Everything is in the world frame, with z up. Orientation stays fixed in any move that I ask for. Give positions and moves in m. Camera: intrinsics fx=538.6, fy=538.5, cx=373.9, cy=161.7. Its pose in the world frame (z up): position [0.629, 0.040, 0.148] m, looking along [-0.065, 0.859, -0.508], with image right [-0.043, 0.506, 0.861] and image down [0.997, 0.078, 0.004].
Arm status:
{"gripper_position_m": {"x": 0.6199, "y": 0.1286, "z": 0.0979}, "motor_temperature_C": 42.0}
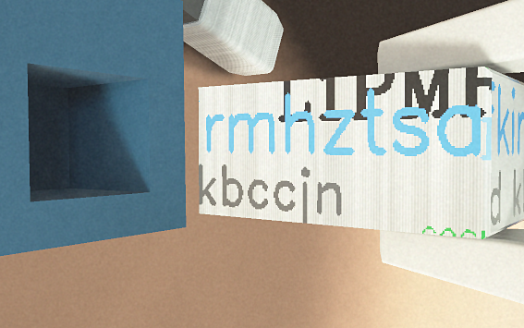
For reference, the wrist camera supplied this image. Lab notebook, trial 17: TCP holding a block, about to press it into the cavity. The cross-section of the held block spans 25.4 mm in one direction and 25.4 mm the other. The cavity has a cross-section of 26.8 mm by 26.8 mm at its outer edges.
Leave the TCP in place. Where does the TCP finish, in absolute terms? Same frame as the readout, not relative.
{"x": 0.6199, "y": 0.1286, "z": 0.0979}
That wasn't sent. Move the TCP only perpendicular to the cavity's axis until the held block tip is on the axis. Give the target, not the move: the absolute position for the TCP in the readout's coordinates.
{"x": 0.6181, "y": 0.1094, "z": 0.0979}
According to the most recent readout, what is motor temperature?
42.0 C
